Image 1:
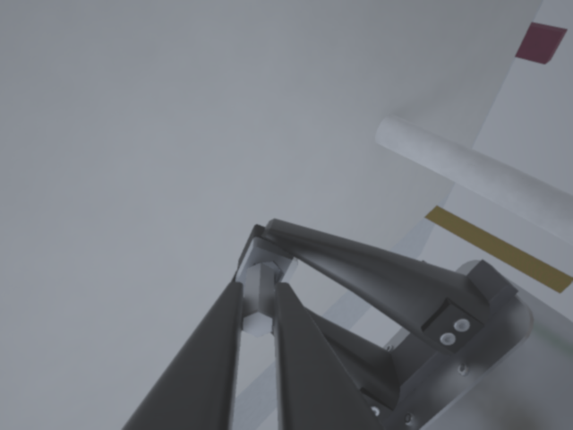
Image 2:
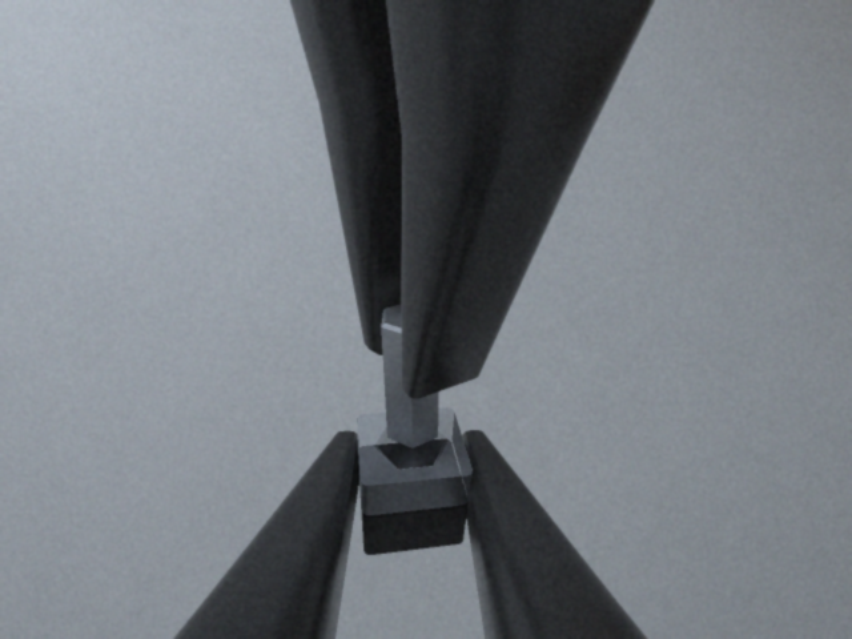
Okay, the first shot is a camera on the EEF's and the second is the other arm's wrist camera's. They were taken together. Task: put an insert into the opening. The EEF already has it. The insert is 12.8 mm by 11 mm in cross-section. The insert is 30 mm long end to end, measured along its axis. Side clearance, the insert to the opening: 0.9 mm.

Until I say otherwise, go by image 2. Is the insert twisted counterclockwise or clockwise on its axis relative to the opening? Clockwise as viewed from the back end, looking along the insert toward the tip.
Counterclockwise
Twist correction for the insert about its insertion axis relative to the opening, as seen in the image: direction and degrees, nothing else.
clockwise 21°
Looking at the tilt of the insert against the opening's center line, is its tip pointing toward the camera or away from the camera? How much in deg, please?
0°
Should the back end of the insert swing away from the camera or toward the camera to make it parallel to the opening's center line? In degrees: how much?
0°
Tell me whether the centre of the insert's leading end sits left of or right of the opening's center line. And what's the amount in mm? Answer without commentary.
Right, 0.2 mm
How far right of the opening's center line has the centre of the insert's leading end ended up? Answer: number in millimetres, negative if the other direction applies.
0.2
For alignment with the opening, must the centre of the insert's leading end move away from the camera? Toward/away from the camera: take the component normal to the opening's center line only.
No
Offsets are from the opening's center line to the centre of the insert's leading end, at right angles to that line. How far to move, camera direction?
2.9 mm toward the camera.
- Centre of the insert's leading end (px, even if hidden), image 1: (260, 274)
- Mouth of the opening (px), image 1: (266, 276)
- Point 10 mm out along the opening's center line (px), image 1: (266, 290)
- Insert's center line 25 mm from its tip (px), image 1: (258, 315)
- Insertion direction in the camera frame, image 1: [-0.06, -0.39, 0.92]
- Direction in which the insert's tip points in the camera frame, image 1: [-0.04, -0.42, 0.91]
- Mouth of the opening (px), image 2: (411, 442)
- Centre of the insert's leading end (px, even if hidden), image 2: (412, 429)
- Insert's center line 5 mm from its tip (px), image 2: (412, 412)
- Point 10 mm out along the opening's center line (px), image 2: (412, 408)
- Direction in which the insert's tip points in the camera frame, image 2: [0.00, 0.86, 0.52]
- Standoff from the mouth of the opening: 1.3 mm
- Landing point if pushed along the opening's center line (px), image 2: (412, 433)
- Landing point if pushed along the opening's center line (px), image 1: (260, 272)
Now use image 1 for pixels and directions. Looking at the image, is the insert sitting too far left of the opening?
Yes
